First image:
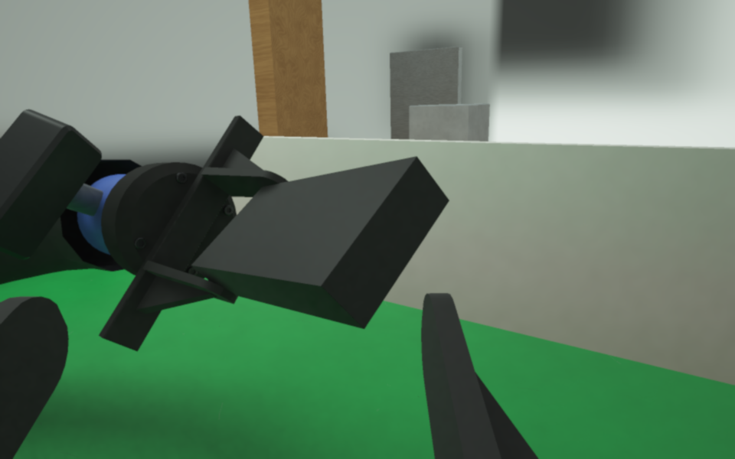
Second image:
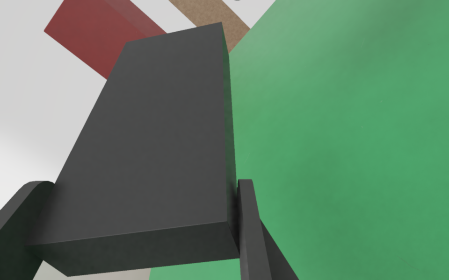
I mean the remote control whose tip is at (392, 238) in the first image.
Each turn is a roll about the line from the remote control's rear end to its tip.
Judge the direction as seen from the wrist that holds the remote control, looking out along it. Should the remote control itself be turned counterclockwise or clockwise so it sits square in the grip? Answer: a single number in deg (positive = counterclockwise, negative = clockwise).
-12
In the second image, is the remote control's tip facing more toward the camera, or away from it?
Away
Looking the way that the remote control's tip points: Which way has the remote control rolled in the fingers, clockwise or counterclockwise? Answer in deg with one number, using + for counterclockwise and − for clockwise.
12
